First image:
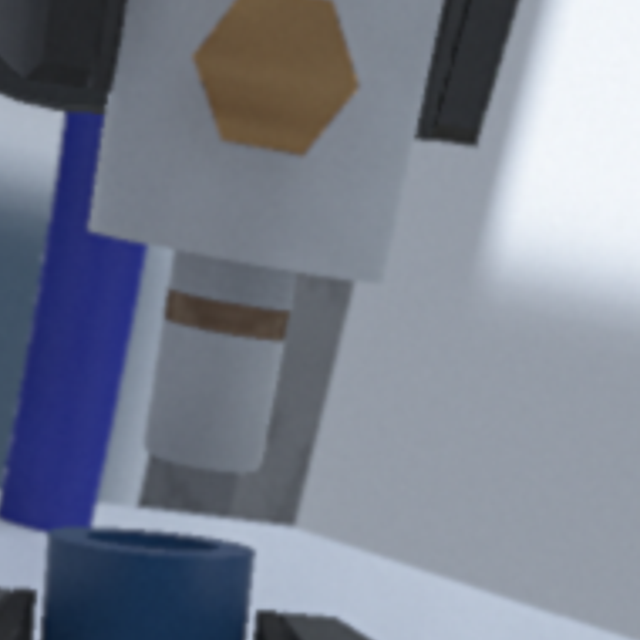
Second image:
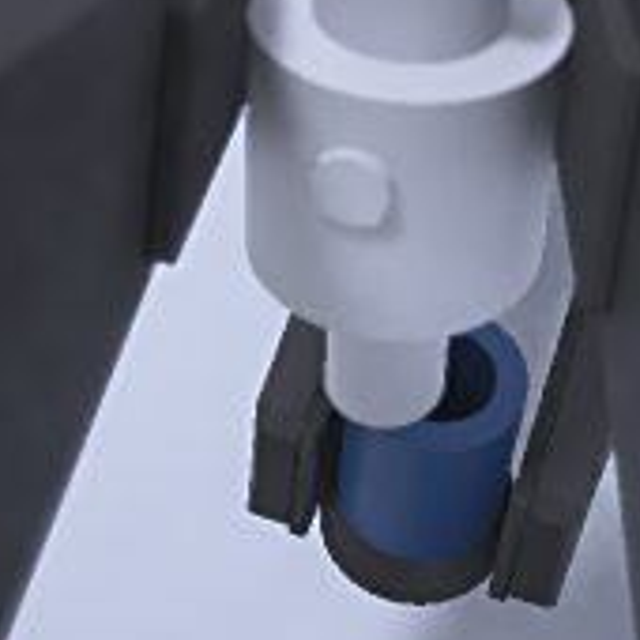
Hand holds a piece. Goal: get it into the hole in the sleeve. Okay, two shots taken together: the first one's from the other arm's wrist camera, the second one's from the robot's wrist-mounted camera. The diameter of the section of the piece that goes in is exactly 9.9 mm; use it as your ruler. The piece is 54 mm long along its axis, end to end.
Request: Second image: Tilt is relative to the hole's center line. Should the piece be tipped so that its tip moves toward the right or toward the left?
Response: Its tip should move toward the left.
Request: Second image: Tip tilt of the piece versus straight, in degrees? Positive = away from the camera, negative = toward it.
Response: -8°
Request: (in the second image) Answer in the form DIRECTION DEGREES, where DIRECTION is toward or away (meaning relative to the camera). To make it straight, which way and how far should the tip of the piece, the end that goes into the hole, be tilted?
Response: away 8
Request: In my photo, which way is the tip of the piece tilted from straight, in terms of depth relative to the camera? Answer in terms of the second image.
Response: Toward the camera
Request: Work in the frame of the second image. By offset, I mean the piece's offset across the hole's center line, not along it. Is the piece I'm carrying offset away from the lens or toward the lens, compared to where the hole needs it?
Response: It's offset toward the lens.
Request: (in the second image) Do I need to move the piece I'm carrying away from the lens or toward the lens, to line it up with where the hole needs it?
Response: I need to move it away from the lens.
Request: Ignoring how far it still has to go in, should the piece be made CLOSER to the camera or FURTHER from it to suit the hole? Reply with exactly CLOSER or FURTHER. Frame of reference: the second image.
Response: FURTHER
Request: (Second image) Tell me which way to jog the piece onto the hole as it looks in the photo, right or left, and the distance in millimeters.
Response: Right, 4.7 millimeters
